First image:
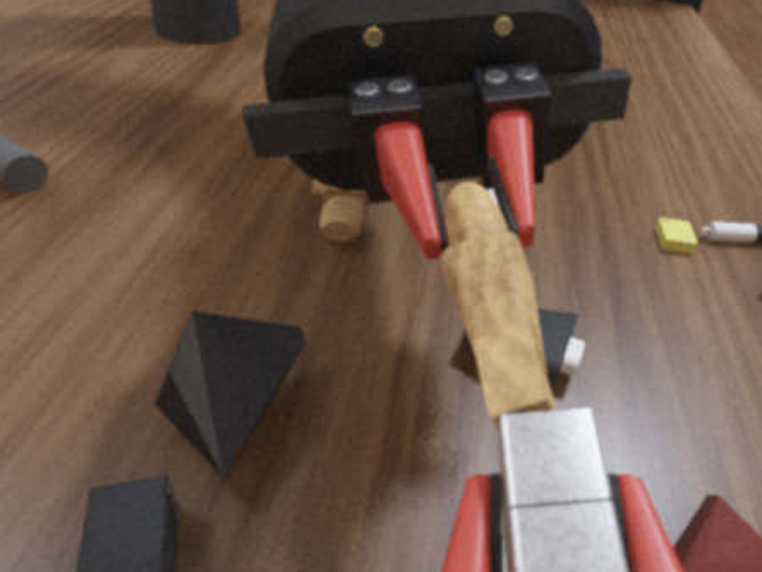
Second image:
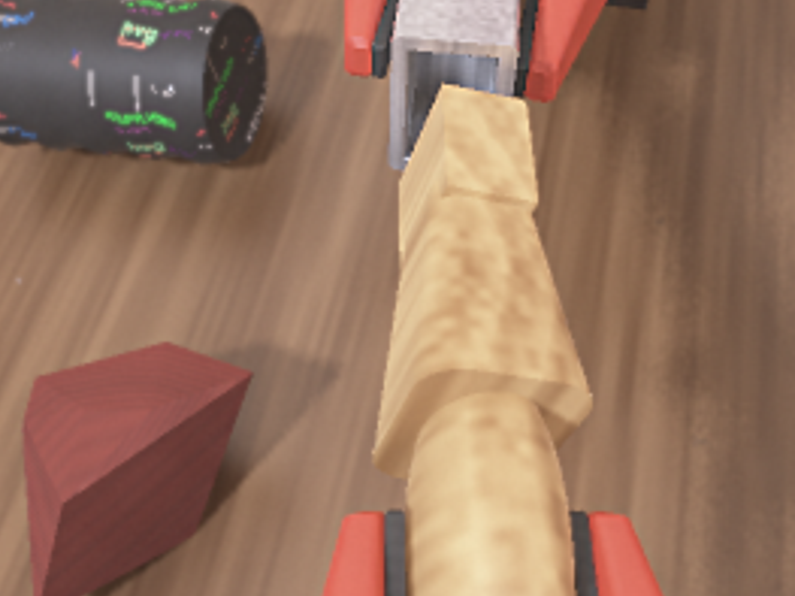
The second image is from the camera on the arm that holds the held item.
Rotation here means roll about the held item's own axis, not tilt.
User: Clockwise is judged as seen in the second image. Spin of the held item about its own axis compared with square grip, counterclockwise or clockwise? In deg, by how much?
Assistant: Clockwise, 15°
